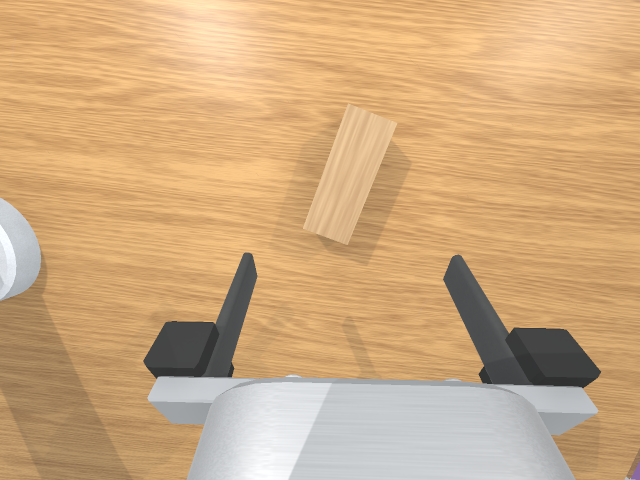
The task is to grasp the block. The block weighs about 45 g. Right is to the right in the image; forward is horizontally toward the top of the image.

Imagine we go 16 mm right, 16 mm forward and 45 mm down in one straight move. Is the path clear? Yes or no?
Yes
